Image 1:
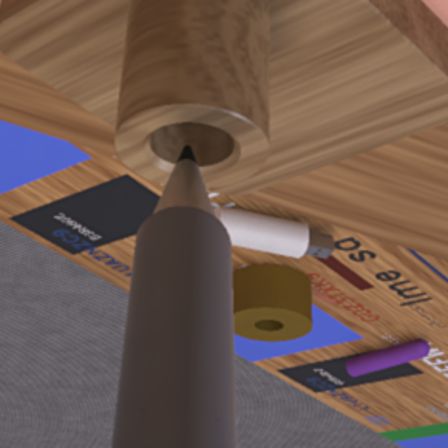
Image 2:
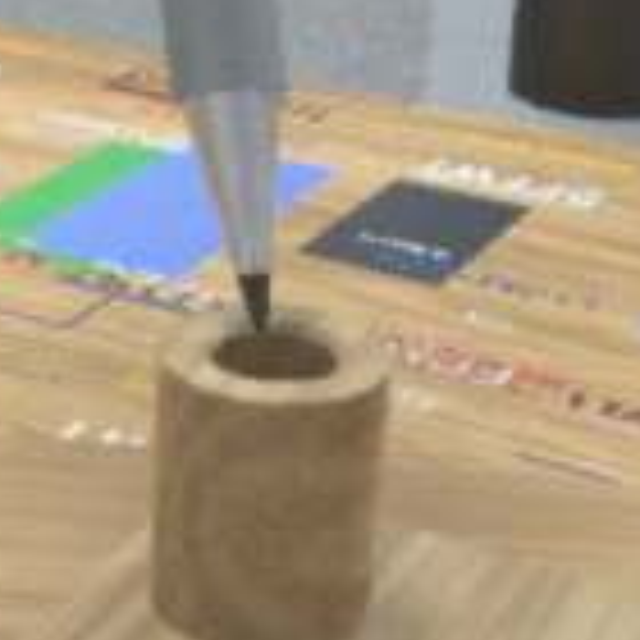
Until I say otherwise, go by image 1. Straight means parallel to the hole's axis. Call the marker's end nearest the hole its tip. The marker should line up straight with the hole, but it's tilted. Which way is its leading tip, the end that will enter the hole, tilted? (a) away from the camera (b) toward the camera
a
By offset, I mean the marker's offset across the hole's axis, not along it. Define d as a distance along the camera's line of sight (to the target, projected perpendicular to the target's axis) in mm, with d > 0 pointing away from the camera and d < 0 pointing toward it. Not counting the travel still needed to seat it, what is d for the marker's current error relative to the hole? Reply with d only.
-2.8
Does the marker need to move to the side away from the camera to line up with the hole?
Yes
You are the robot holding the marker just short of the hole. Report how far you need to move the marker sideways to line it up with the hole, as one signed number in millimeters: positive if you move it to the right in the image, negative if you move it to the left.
+0.8 mm
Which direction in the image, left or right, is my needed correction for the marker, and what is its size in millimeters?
Right, 0.8 mm
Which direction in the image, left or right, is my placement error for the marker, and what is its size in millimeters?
Left, 0.8 mm
